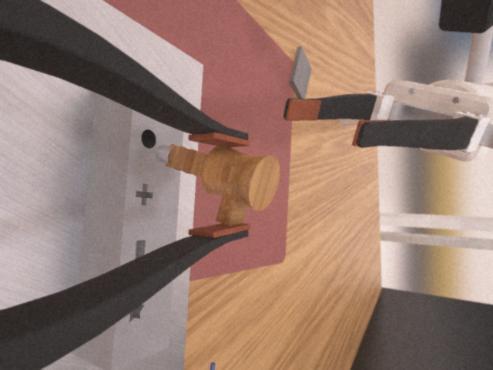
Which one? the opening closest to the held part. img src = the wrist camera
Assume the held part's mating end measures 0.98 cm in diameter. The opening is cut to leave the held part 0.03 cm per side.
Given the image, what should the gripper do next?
Swing the held part's back end 14° toward the top of the picture and 4° away from the viewer, pivoting on its tip. Shift the held part 8.2 mm toward the top of the picture and 2.5 mm away from the viewer. Then guide it straight in.
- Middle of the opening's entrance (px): [148, 139]
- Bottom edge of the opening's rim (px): [150, 148]
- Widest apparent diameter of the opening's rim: 19 px
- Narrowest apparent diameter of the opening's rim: 15 px
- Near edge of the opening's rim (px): [141, 139]
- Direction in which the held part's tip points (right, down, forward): [-0.81, -0.25, 0.53]
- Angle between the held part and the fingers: 87°
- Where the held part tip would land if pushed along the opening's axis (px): [147, 154]
